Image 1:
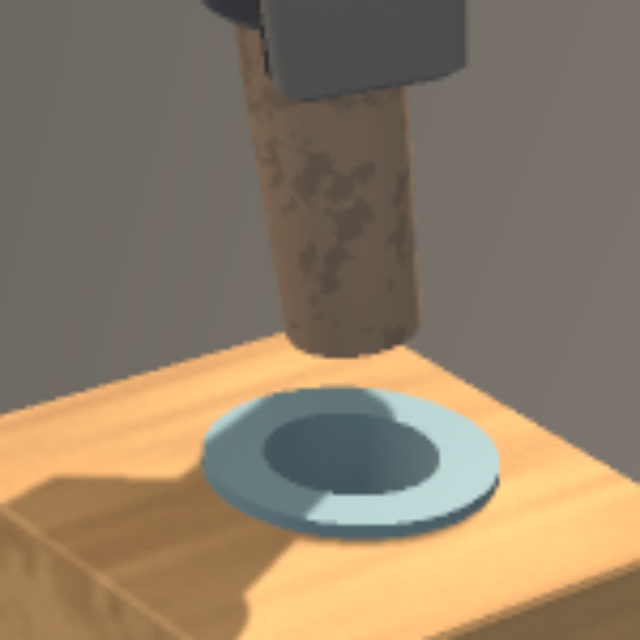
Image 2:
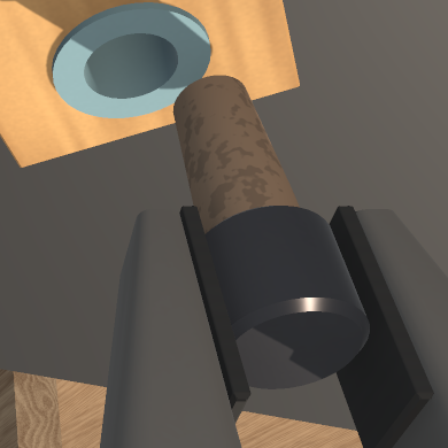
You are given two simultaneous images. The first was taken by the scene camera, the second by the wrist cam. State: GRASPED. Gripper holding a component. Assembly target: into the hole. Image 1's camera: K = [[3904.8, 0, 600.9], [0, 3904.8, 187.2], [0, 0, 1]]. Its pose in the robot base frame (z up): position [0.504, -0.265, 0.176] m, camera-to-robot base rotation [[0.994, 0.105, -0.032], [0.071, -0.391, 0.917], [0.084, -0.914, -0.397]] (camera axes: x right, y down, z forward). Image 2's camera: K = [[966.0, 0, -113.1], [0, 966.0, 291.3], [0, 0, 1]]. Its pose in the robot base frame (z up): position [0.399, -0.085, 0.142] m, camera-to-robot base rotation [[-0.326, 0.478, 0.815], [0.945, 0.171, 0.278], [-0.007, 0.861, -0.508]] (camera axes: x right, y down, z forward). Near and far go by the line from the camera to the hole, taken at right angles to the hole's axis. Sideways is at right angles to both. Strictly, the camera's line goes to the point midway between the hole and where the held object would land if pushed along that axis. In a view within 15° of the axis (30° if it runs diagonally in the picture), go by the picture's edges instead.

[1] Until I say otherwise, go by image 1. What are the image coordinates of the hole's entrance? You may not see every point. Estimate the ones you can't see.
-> (351, 453)
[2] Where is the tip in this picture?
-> (353, 326)
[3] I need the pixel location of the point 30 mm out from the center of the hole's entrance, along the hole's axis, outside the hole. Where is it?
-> (378, 54)
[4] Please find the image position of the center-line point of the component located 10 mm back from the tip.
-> (339, 201)
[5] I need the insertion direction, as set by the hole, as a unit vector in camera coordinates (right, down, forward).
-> [-0.08, 0.91, 0.40]
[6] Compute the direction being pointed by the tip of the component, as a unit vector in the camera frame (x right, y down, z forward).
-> [0.07, 0.90, 0.43]
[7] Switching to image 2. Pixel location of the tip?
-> (210, 104)
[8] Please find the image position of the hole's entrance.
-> (130, 67)
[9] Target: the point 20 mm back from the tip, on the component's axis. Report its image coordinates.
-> (245, 211)
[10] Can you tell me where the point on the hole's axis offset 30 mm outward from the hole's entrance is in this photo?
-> (161, 255)
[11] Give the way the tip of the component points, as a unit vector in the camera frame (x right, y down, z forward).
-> [0.00, -0.77, 0.64]
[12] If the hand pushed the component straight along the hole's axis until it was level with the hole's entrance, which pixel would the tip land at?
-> (204, 78)
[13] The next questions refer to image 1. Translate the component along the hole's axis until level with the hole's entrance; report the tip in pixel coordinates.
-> (350, 384)
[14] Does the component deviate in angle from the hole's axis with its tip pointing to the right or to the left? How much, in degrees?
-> right, 9°
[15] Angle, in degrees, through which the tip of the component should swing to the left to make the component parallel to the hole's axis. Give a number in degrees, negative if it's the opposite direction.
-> 9
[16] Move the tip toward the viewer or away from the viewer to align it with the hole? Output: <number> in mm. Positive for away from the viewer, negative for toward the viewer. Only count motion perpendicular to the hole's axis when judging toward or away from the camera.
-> -10.7
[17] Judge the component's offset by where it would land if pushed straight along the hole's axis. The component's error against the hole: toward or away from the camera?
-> Away
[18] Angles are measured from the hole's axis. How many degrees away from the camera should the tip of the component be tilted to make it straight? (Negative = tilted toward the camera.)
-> -2°
